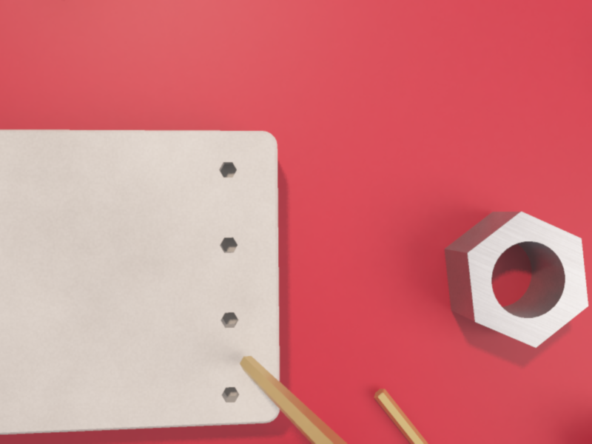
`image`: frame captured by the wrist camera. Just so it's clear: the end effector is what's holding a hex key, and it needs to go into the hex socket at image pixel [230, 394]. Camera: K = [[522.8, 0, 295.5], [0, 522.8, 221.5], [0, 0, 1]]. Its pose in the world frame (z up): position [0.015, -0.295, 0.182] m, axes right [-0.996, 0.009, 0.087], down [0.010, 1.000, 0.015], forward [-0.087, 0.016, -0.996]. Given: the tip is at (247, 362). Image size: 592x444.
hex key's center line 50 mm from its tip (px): (307, 422)
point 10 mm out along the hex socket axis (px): (229, 406)
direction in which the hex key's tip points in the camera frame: [-0.35, 0.00, 0.94]
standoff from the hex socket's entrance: 2.8 mm
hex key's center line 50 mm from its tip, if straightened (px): (245, 431)
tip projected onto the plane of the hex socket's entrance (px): (247, 360)

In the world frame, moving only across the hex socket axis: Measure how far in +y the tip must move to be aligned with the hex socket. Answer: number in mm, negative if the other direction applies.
10.5

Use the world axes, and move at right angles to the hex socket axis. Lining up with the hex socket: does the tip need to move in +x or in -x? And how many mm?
+x, 5.2 mm

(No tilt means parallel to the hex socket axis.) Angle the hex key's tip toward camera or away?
toward

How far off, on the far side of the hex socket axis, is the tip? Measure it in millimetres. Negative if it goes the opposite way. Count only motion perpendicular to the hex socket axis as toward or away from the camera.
-10.9

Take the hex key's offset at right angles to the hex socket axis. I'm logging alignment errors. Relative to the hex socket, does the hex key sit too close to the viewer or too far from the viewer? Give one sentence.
It sits too close to the viewer.

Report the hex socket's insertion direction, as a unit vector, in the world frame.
[0.00, 0.00, -1.00]

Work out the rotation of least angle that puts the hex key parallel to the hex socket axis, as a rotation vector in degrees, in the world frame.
[0, 15, 0]

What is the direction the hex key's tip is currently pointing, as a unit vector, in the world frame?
[0.26, 0.01, -0.96]

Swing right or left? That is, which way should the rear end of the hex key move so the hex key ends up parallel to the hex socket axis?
left

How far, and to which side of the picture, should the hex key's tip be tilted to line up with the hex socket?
15° to the right

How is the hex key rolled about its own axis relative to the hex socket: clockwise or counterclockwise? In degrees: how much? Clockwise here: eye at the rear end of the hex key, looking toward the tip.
clockwise, 2°
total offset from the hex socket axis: 11.7 mm
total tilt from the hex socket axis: 15°
